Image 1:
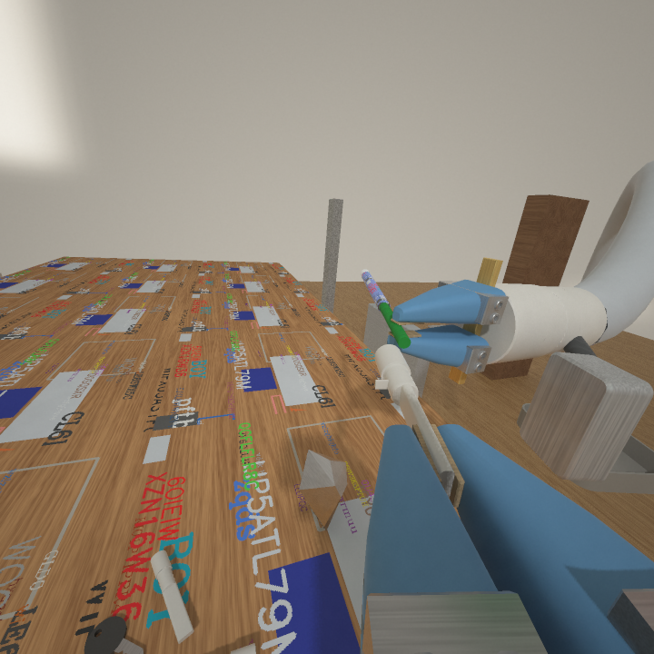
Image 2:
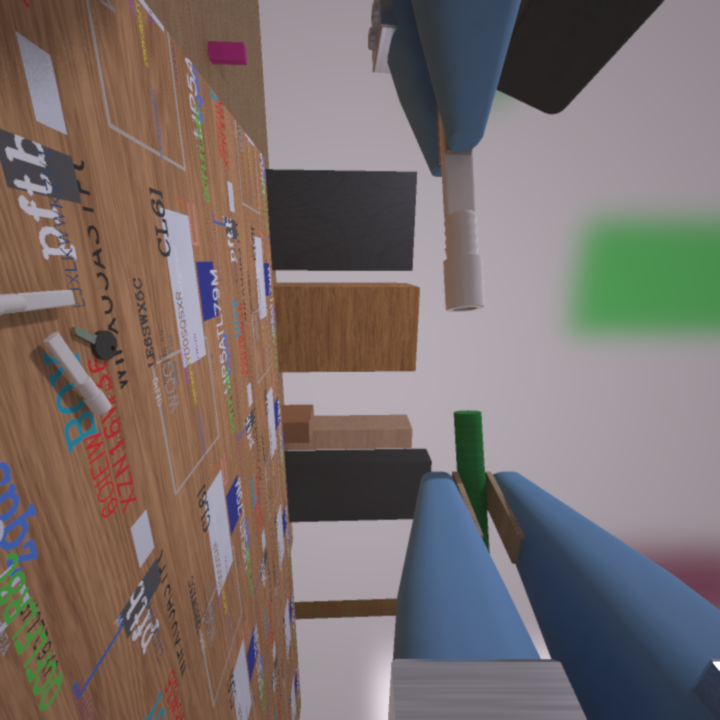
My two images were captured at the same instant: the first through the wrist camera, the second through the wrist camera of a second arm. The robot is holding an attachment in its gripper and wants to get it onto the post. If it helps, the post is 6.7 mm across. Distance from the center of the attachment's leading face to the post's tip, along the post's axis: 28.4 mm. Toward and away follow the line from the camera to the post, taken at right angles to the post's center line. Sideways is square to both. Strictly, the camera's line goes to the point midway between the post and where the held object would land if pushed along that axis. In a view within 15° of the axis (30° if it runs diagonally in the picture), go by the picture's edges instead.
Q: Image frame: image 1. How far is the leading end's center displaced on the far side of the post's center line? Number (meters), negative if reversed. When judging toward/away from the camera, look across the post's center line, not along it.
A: -0.0142

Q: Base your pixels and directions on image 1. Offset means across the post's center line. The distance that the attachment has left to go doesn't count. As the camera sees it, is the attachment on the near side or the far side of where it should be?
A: the near side

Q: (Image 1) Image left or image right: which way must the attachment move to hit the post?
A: Image right
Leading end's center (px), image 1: (387, 355)
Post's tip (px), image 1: (404, 342)
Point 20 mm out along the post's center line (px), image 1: (415, 362)
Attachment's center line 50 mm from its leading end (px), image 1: (427, 445)
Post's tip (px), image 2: (467, 412)
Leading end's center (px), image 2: (464, 309)
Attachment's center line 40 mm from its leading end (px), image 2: (457, 177)
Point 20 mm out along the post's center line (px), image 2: (462, 332)
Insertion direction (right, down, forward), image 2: [0.05, 1.00, -0.02]
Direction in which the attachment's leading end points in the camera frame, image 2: [0.05, 1.00, -0.01]
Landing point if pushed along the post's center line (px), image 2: (470, 403)
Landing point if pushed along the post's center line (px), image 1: (376, 328)

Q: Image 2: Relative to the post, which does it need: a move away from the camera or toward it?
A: toward

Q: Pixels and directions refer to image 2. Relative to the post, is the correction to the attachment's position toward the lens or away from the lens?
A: Toward the lens

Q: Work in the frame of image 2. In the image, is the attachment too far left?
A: No

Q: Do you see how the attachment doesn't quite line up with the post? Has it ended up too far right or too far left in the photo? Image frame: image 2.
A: It's ended up too far right.
